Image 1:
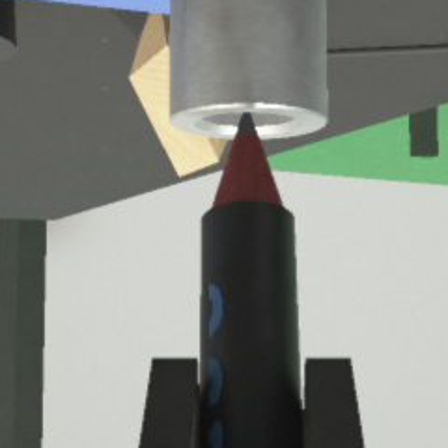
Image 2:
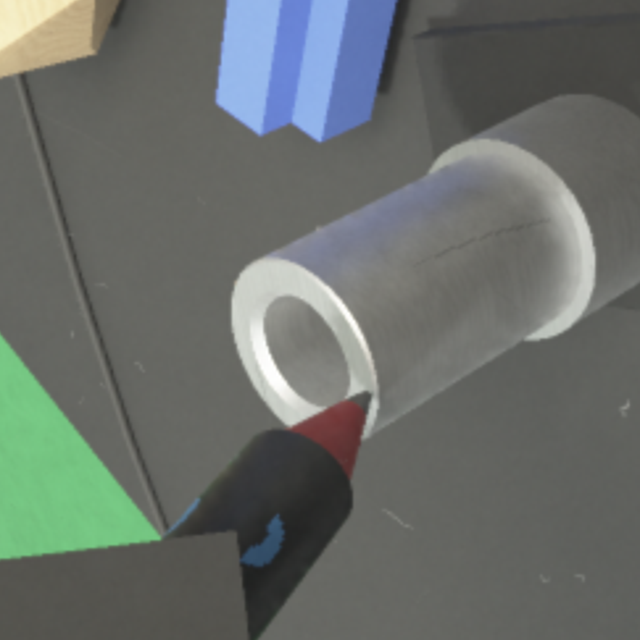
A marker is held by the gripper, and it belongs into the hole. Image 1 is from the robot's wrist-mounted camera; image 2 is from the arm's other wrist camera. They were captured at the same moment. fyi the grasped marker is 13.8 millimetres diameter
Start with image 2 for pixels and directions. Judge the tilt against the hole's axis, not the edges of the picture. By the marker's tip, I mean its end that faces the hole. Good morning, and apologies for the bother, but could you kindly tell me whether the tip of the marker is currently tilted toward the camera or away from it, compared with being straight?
Away

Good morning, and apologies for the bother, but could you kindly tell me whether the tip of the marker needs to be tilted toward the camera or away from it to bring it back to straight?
Toward

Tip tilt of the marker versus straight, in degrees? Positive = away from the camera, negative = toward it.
+14°

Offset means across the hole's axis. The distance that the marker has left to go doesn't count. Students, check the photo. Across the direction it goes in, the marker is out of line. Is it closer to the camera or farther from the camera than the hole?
Closer

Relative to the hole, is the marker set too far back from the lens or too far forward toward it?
Too far forward toward the lens, 10.2 mm.

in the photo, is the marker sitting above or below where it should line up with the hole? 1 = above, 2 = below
2

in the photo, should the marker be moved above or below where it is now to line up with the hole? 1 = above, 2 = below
1

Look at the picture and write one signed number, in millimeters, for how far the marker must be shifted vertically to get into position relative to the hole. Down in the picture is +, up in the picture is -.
-8.5 mm

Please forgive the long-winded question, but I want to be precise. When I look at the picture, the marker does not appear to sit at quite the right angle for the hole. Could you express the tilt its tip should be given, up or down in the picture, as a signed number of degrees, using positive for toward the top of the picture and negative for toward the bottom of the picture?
-13°
